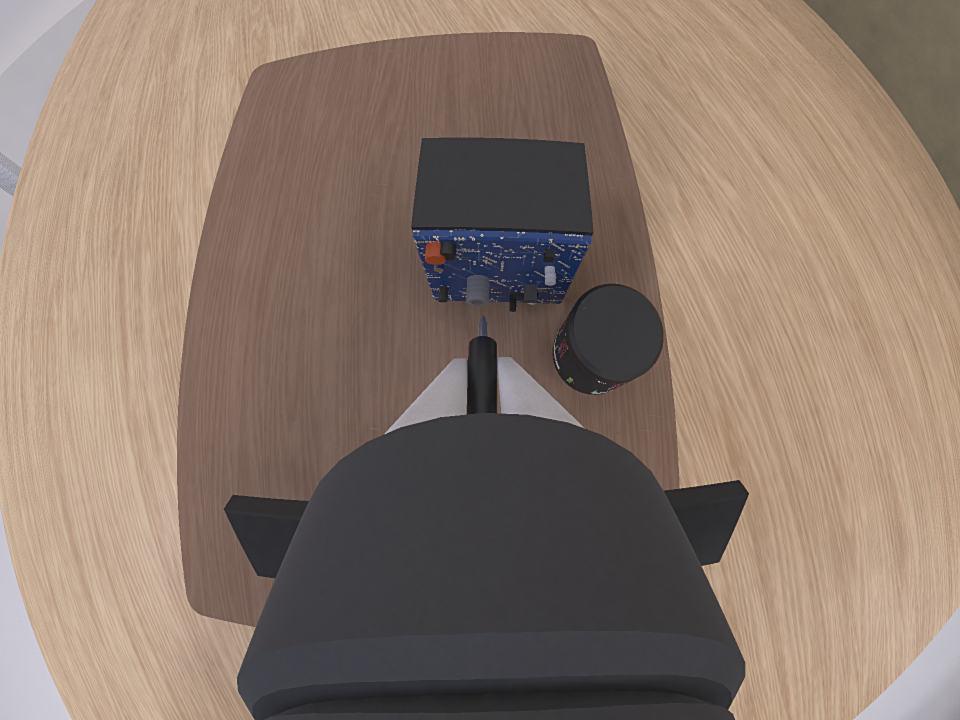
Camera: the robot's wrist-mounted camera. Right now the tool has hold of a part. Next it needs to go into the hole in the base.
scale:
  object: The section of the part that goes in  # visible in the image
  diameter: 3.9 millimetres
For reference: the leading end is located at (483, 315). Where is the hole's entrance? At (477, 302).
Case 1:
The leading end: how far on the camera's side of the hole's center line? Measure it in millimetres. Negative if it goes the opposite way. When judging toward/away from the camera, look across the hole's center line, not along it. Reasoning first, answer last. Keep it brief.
Leading end at (483, 315), hole at (477, 302)
Gap along the axis ≈ 6.7 mm
Pushed straight in, it lands at (483, 300)
Its miss has a component of 1.9 px nearer to the camera
Scale that way ≈ 0.75 px/mm
Offset = 1.9 / 0.75 = 2.5 mm
=> 2.5

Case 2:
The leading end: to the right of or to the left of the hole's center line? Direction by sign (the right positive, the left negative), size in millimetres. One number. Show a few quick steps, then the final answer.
Leading end at (483, 315), hole at (477, 302)
Gap along the axis ≈ 6.7 mm
Pushed straight in, it lands at (483, 300)
Its miss has a component of 6.4 px to the right
Scale that way ≈ 2.25 px/mm
Offset = 6.4 / 2.25 = 2.8 mm
=> 2.8

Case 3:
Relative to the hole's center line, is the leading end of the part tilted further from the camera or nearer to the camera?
Further

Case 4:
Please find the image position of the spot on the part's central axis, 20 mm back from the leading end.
(482, 351)

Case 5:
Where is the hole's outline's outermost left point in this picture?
(470, 302)

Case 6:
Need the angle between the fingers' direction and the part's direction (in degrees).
29°

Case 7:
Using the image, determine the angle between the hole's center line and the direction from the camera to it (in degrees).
71°

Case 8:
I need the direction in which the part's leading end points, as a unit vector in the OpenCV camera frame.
[0.02, -0.80, 0.60]
